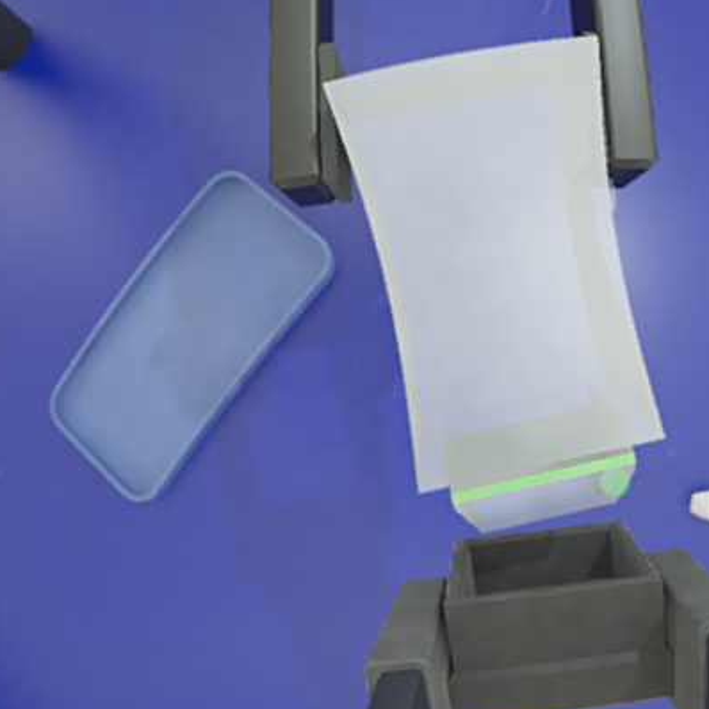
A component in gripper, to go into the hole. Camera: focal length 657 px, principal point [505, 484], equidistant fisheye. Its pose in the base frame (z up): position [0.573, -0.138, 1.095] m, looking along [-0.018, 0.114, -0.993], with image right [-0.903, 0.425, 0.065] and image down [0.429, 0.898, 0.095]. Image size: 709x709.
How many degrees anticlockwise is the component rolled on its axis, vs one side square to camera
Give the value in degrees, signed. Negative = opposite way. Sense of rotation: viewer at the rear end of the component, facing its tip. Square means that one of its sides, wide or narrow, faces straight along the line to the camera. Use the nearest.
5

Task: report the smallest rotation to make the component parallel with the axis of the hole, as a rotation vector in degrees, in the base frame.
[9, -4, -5]

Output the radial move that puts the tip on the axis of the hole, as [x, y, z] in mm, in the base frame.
[0.0, 0.0, 0.0]

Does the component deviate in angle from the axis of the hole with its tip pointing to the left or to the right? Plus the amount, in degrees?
right, 4°

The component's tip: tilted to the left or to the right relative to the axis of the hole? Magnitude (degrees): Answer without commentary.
right, 4°

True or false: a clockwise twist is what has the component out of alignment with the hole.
False

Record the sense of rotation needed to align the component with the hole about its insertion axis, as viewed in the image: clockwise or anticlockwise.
clockwise

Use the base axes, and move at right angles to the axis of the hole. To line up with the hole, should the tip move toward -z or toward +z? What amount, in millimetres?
0.0 mm

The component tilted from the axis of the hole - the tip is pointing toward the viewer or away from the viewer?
away
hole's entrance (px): [545, 556]
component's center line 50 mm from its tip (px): [485, 223]
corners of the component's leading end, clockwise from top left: [473, 483], [584, 458], [615, 502], [483, 533]
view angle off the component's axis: 67°
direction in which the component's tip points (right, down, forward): [0.19, 0.91, 0.38]
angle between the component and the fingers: 11°
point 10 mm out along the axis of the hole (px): [540, 506]
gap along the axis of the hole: 12.8 mm
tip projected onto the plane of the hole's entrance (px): [545, 556]
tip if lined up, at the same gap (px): [538, 492]
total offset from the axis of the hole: 0.0 mm
